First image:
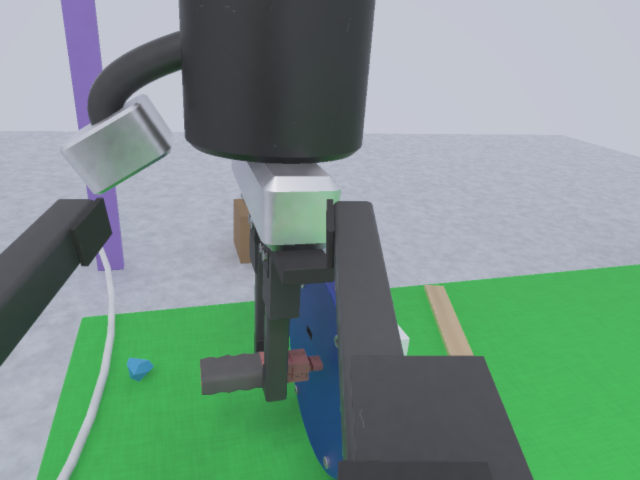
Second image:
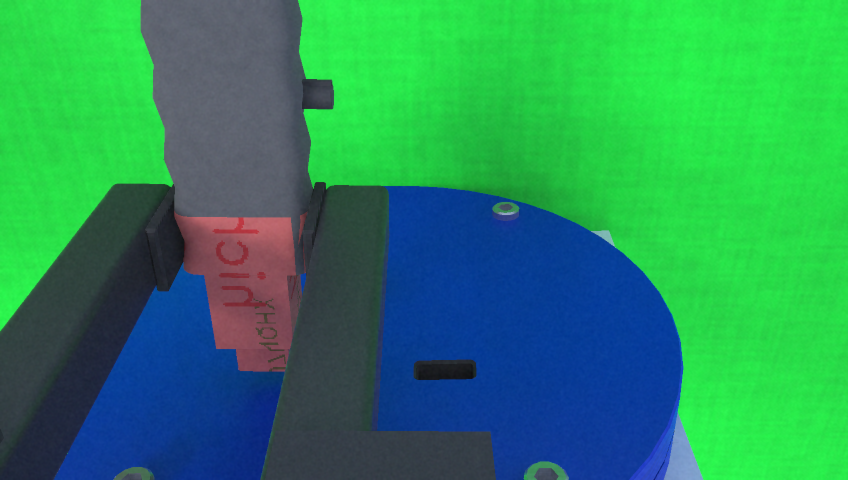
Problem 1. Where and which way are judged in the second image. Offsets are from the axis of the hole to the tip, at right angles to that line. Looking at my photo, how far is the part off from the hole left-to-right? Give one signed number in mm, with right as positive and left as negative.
-30.2 mm
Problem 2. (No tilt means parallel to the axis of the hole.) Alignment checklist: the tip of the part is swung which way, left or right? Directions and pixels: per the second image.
left
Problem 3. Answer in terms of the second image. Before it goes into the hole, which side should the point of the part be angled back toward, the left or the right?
It should be angled back toward the right.
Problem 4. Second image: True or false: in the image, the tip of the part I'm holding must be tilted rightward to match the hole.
True
